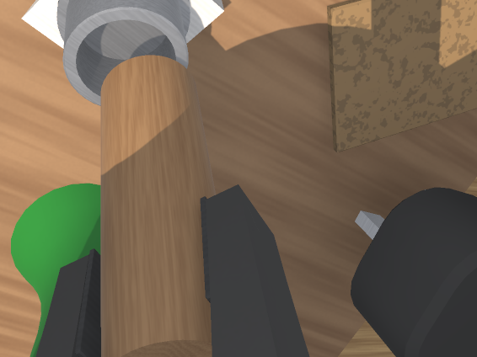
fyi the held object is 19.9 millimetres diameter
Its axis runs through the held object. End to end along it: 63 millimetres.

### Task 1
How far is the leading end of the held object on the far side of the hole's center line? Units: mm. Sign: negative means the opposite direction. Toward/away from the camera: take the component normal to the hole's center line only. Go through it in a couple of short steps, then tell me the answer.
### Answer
Tip at [148, 94], hole at [126, 62]
Gap along the axis ≈ 2.8 mm
Pushed straight in, it lands at [148, 86]
Its miss has a component of 25.6 px to the far side
Scale that way ≈ 3.92 px/mm
Offset = 25.6 / 3.92 = 6.5 mm
Answer: 6.5
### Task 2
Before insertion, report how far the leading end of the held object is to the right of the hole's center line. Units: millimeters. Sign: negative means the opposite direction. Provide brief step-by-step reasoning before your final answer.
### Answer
Tip at [148, 94], hole at [126, 62]
Gap along the axis ≈ 2.8 mm
Pushed straight in, it lands at [148, 86]
Its miss has a component of 20.2 px right
Scale that way ≈ 4.85 px/mm
Offset = 20.2 / 4.85 = 4.2 mm
Answer: 4.2
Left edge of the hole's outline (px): [76, 66]
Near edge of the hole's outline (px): [122, 19]
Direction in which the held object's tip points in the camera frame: [-0.08, -0.63, 0.77]
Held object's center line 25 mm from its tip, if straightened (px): [156, 180]
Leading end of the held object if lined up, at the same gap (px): [126, 70]
